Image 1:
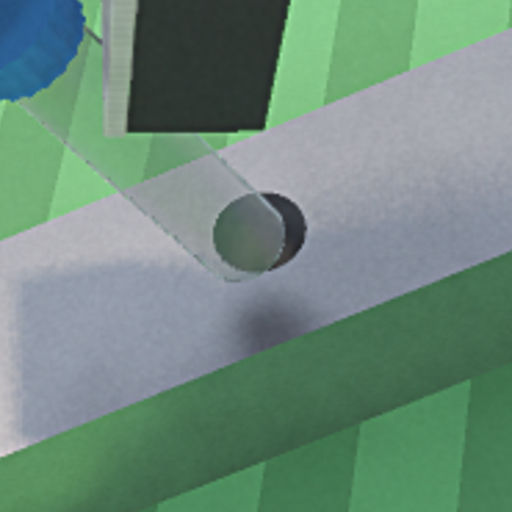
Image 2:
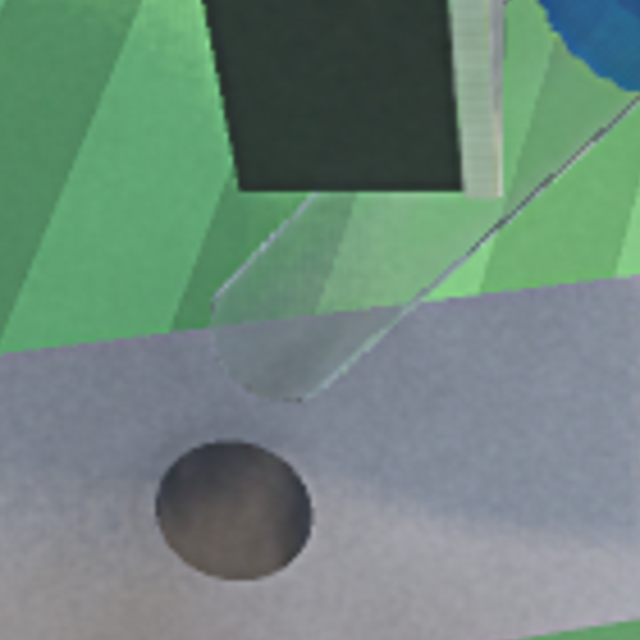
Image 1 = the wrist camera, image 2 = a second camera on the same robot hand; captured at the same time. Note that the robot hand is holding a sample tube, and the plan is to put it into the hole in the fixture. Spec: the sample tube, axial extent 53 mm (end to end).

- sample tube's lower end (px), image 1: (247, 244)
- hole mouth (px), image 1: (259, 231)
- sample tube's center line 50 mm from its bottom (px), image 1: (14, 30)
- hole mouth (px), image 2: (234, 510)
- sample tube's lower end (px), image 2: (268, 342)
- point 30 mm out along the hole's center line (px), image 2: (299, 302)
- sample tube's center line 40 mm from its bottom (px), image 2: (559, 64)
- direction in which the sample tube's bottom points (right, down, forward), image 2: [-0.53, 0.44, 0.73]
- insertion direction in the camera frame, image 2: [-0.23, 0.51, 0.83]
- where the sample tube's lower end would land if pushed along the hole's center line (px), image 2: (246, 415)
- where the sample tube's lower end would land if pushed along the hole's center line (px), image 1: (261, 289)

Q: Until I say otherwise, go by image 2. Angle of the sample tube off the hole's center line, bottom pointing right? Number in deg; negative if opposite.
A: -18

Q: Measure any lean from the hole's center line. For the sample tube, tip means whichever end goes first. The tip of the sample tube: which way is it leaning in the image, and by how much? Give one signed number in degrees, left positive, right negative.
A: 18°

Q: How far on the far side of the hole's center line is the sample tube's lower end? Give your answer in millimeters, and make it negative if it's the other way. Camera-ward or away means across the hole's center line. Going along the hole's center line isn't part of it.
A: 8.3

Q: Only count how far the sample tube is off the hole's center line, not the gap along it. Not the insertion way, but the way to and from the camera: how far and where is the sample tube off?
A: 8.3 mm too far from the camera
